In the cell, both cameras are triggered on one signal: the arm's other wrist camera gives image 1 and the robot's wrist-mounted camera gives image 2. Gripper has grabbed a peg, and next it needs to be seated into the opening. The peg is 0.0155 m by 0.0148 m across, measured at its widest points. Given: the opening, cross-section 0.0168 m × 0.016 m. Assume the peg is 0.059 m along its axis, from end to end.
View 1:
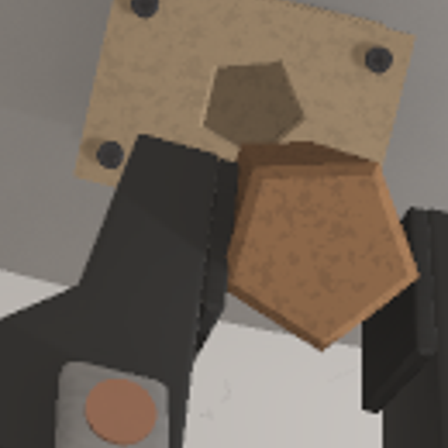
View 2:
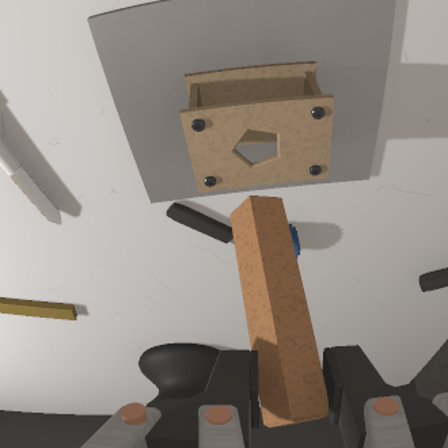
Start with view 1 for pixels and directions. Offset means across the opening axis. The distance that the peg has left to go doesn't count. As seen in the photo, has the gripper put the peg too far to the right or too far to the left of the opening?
It has put it too far to the right.
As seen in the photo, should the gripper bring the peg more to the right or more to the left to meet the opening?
It should bring it more to the left.
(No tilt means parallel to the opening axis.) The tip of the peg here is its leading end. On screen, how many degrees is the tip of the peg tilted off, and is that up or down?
9°, down
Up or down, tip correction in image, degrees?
Up 9°
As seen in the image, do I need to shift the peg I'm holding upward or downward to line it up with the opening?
upward
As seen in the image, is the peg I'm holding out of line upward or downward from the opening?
downward
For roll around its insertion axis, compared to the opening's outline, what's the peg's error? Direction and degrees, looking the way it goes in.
Clockwise 3°
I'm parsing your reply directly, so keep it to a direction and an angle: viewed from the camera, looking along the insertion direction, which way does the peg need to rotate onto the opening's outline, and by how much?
counterclockwise 3°
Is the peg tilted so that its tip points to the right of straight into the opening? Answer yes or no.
yes
